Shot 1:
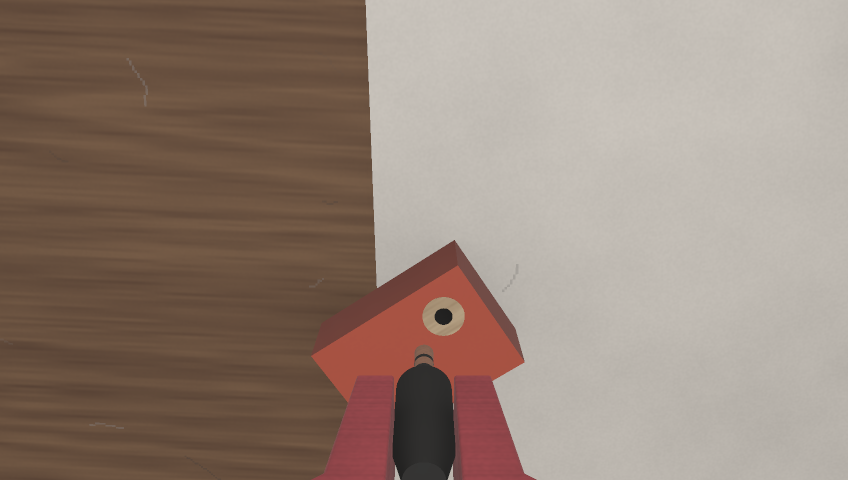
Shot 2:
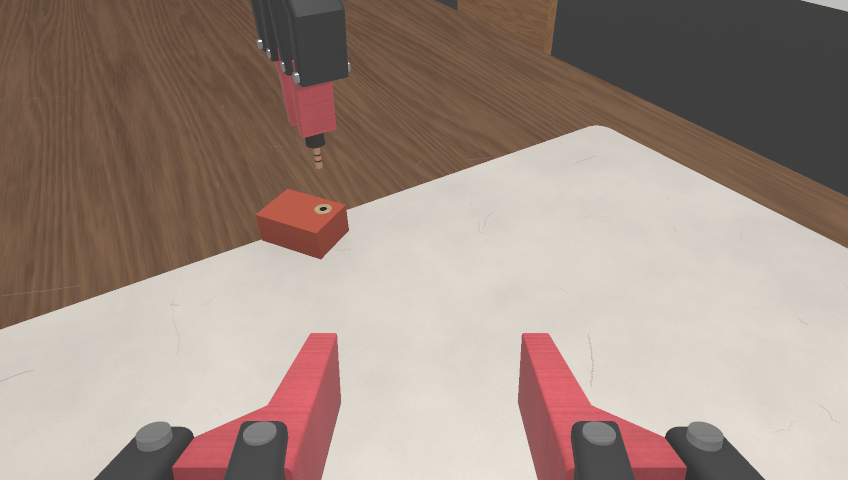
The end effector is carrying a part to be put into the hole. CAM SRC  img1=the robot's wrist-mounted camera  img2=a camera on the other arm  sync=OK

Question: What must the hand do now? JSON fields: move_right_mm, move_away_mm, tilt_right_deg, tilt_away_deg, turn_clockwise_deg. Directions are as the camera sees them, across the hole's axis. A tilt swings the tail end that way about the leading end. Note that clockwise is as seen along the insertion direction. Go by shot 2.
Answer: {"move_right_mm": -1.4, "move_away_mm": -4.9, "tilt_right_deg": 0, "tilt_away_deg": 0, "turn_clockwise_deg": 0}
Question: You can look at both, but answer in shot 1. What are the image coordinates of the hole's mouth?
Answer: (443,316)
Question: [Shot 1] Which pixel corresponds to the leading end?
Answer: (423,351)
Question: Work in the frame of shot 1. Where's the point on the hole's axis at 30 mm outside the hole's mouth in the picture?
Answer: (447,386)
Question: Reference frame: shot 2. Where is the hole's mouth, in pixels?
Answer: (323,208)
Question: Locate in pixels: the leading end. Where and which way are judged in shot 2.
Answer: (319,168)
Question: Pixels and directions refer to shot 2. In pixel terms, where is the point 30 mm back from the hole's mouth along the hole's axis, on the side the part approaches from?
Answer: (315,159)
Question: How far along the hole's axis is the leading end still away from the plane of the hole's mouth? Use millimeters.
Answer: 22.3 mm
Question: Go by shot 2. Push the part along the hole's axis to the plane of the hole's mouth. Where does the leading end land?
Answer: (325,203)
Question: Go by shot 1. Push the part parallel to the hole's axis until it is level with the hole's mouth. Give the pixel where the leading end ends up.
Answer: (423,304)
